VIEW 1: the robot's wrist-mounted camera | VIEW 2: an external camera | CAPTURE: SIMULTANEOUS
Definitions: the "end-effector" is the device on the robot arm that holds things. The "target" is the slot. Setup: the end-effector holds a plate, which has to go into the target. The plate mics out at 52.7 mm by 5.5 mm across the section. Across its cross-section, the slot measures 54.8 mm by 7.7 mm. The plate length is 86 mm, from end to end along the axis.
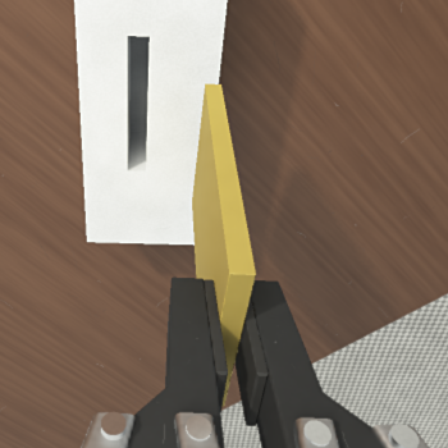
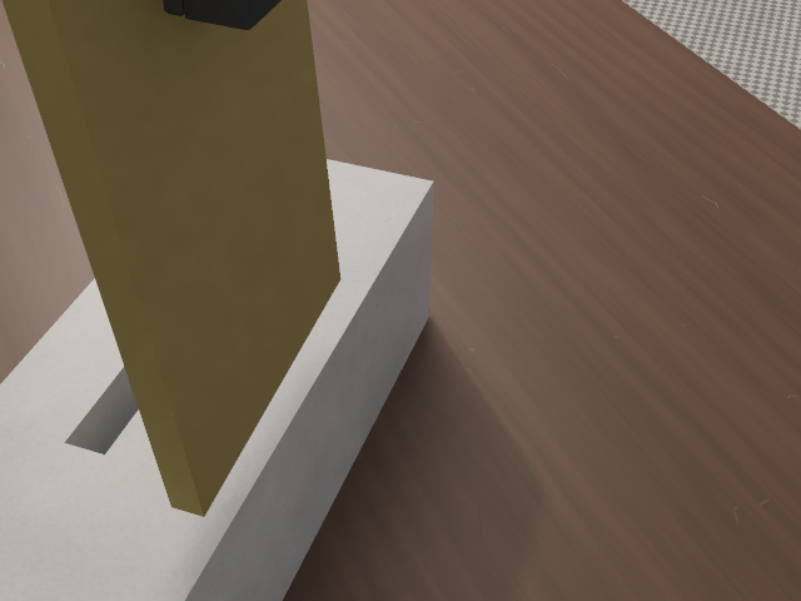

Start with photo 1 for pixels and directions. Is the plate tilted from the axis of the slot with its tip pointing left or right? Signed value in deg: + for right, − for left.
2

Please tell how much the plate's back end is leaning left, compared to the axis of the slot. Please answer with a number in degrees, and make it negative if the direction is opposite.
2

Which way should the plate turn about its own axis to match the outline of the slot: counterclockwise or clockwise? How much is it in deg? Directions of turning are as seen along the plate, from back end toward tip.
1 degree counterclockwise

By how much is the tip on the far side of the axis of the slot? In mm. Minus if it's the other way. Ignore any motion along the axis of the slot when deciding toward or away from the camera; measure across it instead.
14

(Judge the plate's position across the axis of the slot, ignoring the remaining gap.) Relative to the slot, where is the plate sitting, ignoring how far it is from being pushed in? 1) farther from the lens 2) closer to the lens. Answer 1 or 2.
1

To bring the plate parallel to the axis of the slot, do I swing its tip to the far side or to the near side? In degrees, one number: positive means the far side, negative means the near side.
5

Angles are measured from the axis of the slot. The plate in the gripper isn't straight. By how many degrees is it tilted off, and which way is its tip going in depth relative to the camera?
5°, tip toward the camera

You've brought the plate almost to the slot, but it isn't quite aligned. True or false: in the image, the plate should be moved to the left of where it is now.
True

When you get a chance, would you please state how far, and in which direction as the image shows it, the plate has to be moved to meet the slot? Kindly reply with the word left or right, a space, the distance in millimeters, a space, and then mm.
left 24 mm
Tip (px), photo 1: (205, 147)
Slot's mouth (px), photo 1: (137, 108)
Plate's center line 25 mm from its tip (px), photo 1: (209, 189)
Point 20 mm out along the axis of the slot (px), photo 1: (136, 133)
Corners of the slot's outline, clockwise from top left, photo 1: (127, 36), (149, 36), (146, 171), (127, 170)
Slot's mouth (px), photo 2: (166, 341)
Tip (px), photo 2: (263, 384)
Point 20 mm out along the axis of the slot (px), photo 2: (150, 255)
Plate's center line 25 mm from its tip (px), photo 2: (240, 273)
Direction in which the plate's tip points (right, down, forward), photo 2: [0.05, 0.70, 0.71]
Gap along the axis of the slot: 9 mm
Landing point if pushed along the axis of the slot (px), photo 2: (267, 420)
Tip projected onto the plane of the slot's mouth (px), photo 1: (203, 137)

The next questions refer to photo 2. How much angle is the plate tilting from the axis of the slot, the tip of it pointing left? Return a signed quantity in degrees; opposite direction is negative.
-4

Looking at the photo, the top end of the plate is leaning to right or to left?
left
